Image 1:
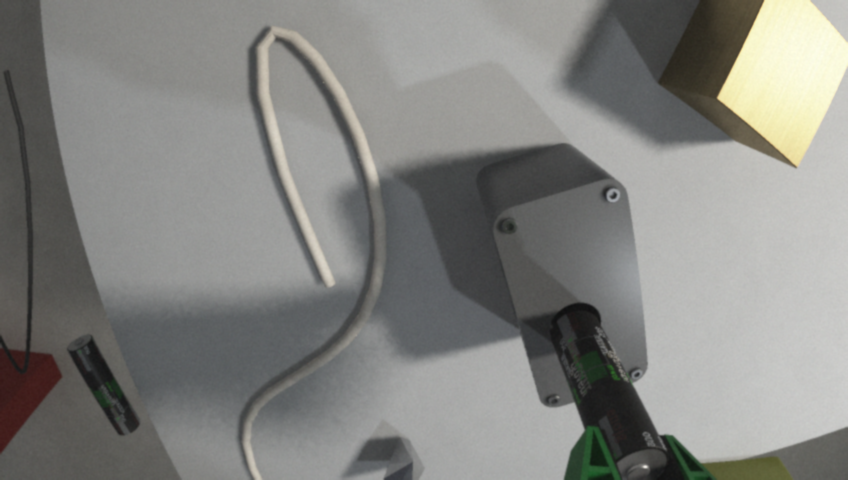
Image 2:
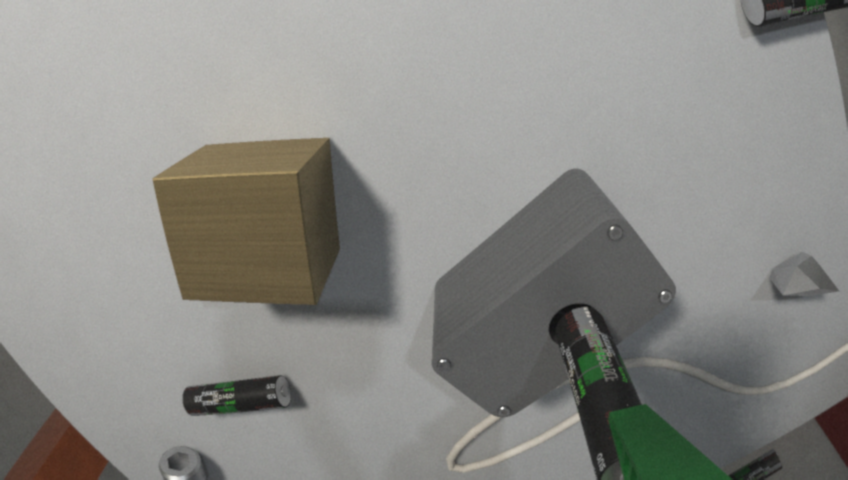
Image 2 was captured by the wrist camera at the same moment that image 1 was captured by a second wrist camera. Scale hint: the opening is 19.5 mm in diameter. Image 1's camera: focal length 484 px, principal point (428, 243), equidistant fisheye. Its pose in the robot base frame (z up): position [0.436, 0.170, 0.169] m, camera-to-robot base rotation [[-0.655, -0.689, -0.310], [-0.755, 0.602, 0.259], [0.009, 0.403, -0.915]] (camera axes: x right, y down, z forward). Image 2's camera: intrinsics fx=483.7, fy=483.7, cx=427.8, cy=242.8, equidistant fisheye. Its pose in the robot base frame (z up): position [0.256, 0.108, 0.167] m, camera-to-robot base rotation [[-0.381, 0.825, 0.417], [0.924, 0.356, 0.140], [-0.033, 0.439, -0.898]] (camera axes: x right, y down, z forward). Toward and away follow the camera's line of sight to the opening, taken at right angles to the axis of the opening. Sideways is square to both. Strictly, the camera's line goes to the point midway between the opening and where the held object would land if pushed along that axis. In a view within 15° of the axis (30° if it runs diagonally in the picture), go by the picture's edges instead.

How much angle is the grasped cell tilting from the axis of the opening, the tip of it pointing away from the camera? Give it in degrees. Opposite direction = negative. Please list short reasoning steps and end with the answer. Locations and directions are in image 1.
If it were straight, the grasped cell would be seen about 38° from end-on
It's seen about 38° from end-on
Its tail end leans 38 - 38 = 0°
Answer: 0
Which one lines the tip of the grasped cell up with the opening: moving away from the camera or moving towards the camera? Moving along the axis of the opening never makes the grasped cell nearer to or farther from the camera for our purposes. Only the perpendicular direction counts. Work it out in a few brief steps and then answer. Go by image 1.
Image 1: tip at (575, 331), opening at (575, 325)
Image 2: tip at (579, 328), opening at (574, 326)
Let g be the gap along the axis, d the offset away from image 1's camera, and s the offset to the right in image 1
s ≈ -1.1 mm
In image 1 it looks 1.8 mm out along the axis: 0.61 g + 0.79 d = 1.8
In image 2 it looks 1.4 mm out along the axis: 0.63 g - 0.4 d - 0.67 s = 1.4
Solving: g = 1.7 mm, d = 1.0 mm
Answer: Towards
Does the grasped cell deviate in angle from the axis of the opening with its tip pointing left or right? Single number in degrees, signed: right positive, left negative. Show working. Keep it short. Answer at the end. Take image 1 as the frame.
Tip at (575, 331)
50 mm back along its center line: (619, 431)
If it were straight, that would be at (619, 431)
The difference has a component of 0.0 px left
At about 3.61 px/mm, that's 0.0 / 3.61 = 0.0 mm
Its tail end leans asin(0.0 / 50) = 0° that way
Answer: 0
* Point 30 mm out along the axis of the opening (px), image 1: (600, 378)
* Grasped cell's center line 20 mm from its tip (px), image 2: (593, 364)
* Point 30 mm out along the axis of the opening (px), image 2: (595, 381)
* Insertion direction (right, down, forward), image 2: [0.03, -0.44, 0.90]
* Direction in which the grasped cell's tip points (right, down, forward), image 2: [0.03, -0.44, 0.90]
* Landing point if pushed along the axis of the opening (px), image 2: (578, 325)
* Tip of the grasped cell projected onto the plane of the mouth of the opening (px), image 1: (574, 329)
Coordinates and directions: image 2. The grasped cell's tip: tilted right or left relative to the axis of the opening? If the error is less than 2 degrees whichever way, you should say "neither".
neither
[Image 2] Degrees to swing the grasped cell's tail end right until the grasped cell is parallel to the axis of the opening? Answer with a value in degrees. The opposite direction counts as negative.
0
